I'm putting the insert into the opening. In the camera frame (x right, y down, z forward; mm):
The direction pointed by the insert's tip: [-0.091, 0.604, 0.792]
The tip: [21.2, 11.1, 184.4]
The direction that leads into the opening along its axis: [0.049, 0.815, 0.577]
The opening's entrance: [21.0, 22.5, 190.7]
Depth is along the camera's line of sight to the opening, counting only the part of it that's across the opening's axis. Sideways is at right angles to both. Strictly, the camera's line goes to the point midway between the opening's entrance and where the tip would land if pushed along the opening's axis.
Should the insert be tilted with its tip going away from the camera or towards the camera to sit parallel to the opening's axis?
Towards

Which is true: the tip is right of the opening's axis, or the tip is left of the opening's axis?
Right

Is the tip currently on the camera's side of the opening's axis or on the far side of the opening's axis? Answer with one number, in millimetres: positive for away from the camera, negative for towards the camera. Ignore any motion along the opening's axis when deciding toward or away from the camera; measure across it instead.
2

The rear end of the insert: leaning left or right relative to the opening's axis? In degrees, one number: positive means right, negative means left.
9.6
